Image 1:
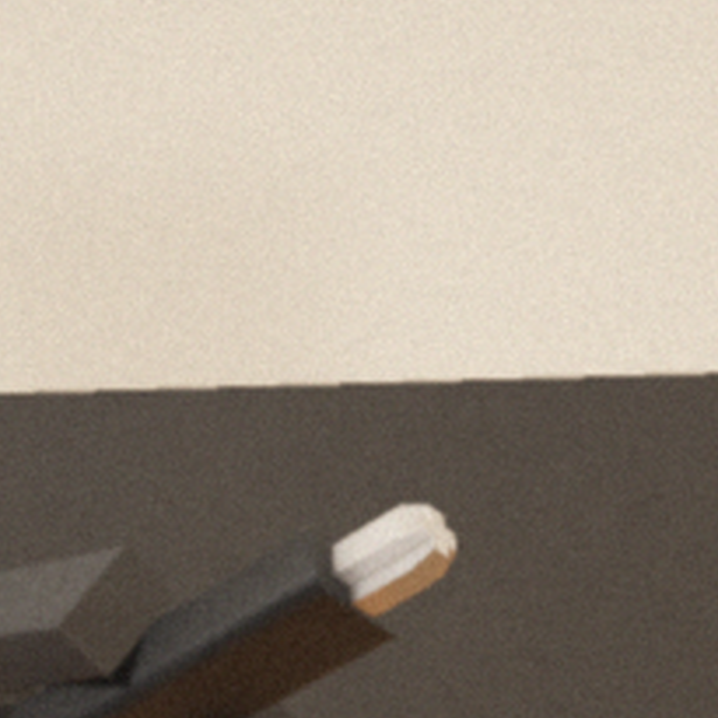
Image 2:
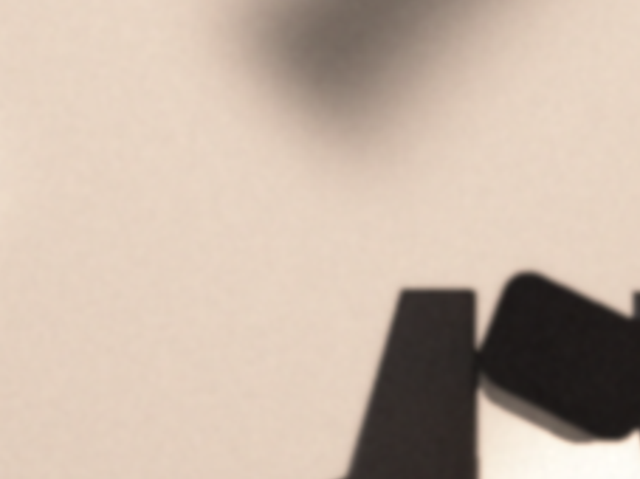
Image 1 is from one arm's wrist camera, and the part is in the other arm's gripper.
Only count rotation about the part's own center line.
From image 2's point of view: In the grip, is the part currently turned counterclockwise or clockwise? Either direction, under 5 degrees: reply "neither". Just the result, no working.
clockwise
